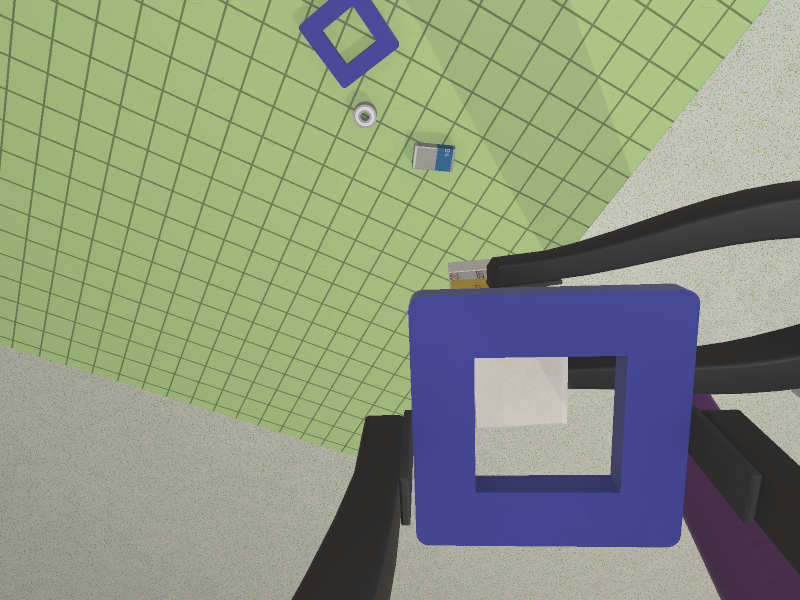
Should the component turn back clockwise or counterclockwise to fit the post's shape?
counterclockwise

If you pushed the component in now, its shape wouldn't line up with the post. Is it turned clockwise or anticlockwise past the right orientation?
It's turned clockwise past it.

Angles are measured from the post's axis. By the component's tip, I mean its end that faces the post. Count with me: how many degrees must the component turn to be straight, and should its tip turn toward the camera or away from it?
10.4 degrees, toward the camera.

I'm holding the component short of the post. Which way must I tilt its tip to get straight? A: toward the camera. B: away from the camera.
A

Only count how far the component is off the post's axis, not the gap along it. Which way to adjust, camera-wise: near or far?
Far.
